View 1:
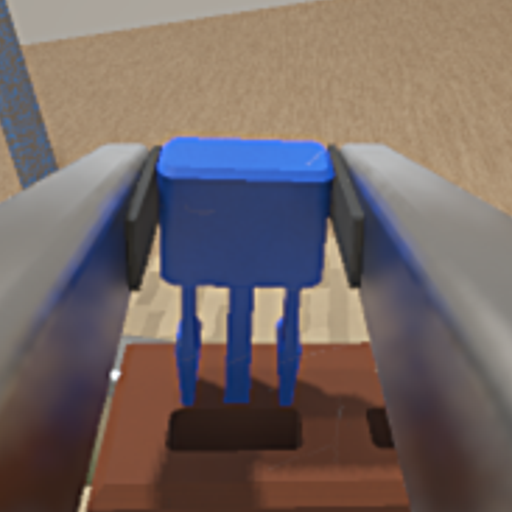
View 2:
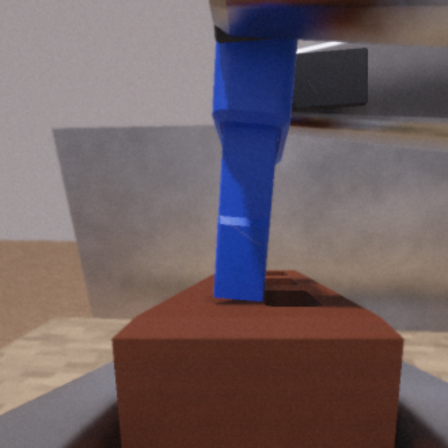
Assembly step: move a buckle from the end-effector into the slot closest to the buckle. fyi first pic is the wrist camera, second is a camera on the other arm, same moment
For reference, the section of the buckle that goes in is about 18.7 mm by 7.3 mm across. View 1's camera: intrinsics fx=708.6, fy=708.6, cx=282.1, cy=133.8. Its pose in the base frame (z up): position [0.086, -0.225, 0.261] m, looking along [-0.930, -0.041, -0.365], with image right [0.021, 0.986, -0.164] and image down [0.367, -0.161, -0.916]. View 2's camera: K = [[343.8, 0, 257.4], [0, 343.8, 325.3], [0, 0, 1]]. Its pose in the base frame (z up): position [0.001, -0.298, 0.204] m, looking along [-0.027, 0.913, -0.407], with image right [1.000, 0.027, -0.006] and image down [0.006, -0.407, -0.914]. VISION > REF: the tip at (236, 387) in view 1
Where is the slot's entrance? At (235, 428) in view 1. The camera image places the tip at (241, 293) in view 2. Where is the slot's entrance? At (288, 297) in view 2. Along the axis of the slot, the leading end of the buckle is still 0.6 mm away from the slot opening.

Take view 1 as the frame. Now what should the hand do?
Tilt the buckle's tail end 4.7° to the far side, pivoting on its tip. Shift the buckle 8.1 mm to the near side. Then guide it straight in.
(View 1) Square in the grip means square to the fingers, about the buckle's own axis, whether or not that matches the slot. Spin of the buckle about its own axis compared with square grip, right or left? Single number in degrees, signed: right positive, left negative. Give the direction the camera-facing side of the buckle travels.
-0.2
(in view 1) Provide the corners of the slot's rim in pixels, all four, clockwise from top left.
(170, 408), (299, 407), (304, 450), (164, 451)
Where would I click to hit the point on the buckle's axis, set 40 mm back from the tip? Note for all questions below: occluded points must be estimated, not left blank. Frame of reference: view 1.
(246, 164)
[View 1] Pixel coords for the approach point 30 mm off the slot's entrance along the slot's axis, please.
(237, 251)
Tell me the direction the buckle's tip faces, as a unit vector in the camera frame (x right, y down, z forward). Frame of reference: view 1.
[-0.06, 0.90, 0.44]
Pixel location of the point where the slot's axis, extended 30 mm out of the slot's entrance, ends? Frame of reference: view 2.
(292, 99)
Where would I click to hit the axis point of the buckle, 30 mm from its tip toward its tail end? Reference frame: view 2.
(255, 97)
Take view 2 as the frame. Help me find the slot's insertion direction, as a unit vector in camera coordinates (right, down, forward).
[0.00, 0.98, 0.22]
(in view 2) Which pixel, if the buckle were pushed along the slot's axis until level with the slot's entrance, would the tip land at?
(241, 297)
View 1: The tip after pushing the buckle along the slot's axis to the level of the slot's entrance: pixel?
(236, 390)
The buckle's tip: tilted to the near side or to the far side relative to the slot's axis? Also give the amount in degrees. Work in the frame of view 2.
near side, 1.3°
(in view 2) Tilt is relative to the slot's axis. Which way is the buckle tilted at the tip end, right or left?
Left
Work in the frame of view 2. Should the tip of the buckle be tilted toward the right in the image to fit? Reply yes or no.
yes
